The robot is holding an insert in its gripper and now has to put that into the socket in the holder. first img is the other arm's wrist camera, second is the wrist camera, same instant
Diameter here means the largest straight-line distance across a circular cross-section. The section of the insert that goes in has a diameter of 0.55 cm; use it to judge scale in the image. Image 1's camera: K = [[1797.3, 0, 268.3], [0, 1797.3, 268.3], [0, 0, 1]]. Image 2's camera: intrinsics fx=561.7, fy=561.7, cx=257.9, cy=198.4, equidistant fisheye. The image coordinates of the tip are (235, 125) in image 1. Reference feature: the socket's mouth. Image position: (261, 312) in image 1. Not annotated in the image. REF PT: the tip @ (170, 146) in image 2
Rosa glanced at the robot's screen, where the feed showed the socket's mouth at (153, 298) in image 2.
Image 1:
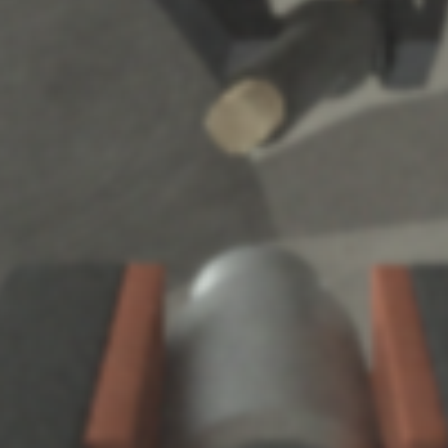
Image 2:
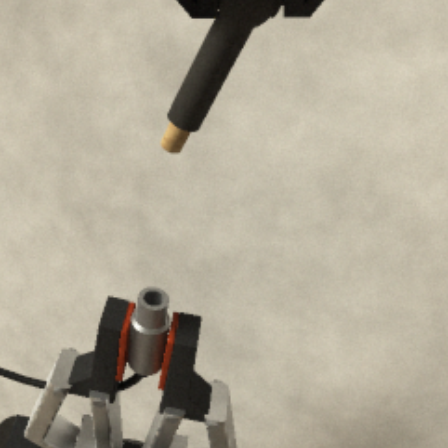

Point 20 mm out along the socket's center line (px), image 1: (256, 228)
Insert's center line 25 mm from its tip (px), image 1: (293, 75)
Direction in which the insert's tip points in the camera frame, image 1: [-0.23, 0.29, -0.93]
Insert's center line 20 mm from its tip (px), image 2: (204, 79)
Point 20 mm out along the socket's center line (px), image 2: (160, 250)
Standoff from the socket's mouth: 54 mm
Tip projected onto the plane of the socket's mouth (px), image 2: (149, 298)
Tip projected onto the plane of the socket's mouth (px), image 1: (241, 307)

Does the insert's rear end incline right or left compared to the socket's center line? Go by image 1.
Right

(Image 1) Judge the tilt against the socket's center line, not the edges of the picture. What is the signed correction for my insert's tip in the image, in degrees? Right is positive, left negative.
15°

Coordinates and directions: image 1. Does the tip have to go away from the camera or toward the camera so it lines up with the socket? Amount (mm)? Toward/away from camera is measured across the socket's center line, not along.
0 mm

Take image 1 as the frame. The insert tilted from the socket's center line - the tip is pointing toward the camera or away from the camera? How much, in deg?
Toward, 1°
